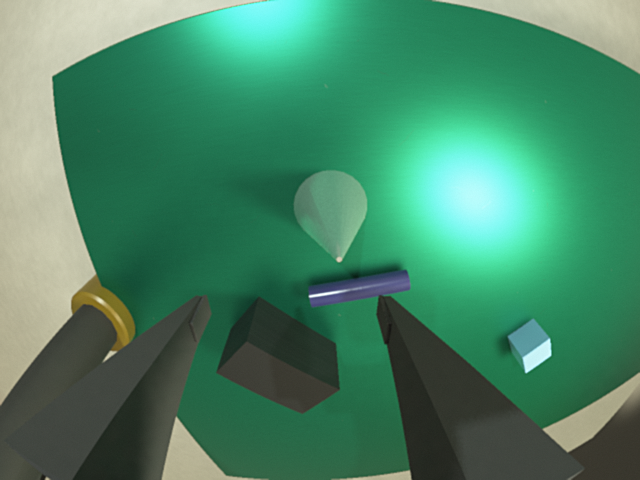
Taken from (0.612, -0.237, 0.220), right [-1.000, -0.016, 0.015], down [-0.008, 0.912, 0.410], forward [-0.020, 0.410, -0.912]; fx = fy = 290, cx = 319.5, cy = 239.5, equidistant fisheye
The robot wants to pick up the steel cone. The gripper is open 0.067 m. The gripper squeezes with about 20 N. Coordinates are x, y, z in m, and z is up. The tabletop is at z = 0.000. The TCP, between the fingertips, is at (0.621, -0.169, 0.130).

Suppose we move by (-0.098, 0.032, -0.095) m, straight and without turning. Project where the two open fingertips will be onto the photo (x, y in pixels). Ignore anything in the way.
(389, 263) and (467, 260)

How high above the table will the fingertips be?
0.035 m

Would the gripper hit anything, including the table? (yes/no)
no
